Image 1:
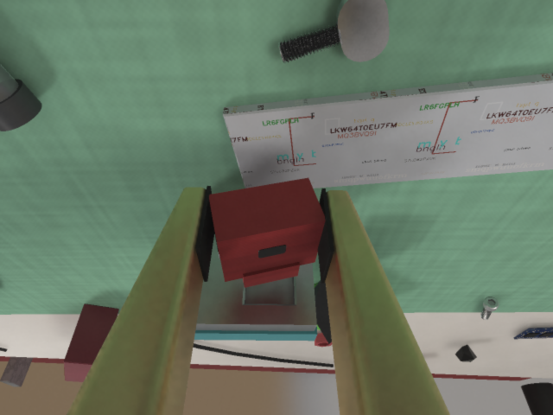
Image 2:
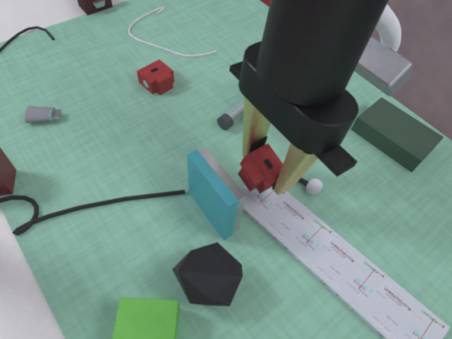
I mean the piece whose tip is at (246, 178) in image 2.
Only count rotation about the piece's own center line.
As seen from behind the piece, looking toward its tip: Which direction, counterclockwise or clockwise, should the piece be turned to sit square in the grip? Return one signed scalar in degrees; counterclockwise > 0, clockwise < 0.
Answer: -14
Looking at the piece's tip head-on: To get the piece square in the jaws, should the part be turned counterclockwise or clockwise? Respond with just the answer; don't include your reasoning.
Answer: Counterclockwise
